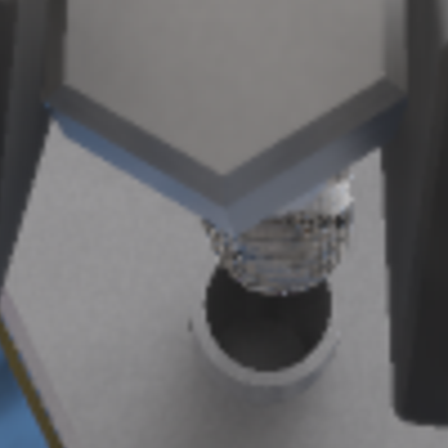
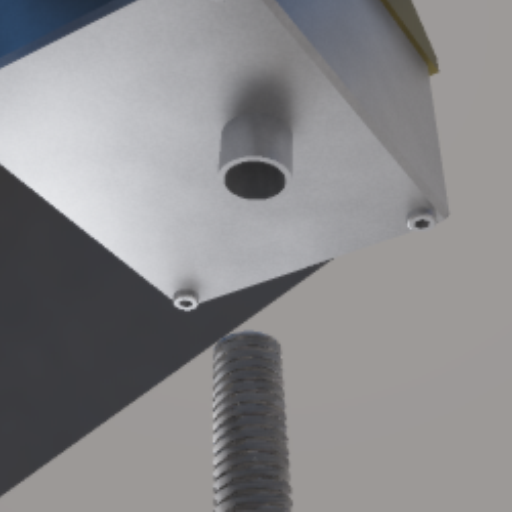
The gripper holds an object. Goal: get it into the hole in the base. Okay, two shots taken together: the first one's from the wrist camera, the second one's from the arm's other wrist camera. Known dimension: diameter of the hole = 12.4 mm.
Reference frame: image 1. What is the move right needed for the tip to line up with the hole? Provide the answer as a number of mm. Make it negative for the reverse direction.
0.1

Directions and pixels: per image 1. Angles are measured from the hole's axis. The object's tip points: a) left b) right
b

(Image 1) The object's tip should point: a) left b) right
a

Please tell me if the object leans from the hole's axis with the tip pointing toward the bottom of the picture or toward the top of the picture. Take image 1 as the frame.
Up

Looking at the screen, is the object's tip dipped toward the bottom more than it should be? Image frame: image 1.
No
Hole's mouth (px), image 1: (268, 303)
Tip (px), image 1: (281, 221)
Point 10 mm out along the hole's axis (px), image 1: (271, 283)
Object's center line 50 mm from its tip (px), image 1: (246, 80)
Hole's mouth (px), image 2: (254, 180)
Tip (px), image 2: (247, 349)
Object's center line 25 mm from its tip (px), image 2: (252, 500)
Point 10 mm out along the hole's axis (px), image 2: (252, 222)
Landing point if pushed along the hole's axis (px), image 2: (255, 180)
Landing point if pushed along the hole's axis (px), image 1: (267, 304)
